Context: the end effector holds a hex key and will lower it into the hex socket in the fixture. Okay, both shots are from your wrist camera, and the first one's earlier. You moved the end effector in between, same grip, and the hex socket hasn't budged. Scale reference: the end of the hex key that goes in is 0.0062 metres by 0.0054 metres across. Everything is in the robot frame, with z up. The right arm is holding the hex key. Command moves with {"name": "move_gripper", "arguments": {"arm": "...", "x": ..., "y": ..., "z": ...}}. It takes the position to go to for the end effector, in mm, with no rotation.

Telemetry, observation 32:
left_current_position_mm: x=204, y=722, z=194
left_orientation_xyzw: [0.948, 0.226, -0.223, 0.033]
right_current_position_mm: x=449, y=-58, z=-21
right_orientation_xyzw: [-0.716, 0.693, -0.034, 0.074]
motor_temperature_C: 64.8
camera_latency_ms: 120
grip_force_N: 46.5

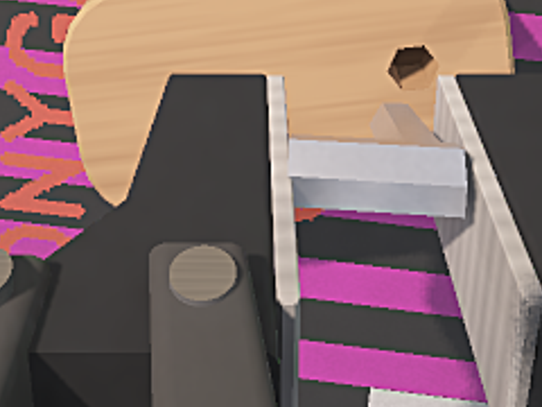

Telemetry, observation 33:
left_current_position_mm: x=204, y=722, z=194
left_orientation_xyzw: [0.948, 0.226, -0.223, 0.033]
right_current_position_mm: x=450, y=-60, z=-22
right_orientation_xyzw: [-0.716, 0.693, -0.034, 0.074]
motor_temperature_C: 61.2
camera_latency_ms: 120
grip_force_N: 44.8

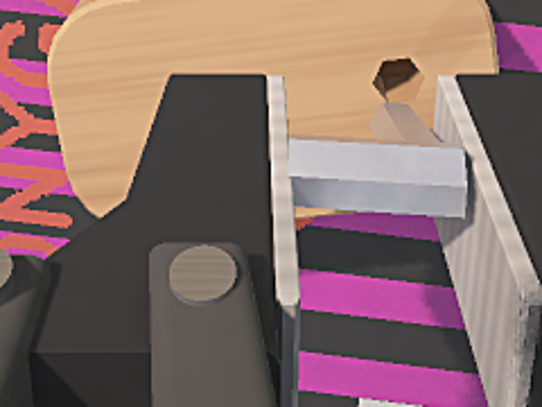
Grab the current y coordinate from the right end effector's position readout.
-60 mm
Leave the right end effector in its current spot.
{"name": "move_gripper", "arguments": {"arm": "right", "x": 450, "y": -60, "z": -22}}
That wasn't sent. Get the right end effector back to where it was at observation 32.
{"name": "move_gripper", "arguments": {"arm": "right", "x": 449, "y": -58, "z": -21}}
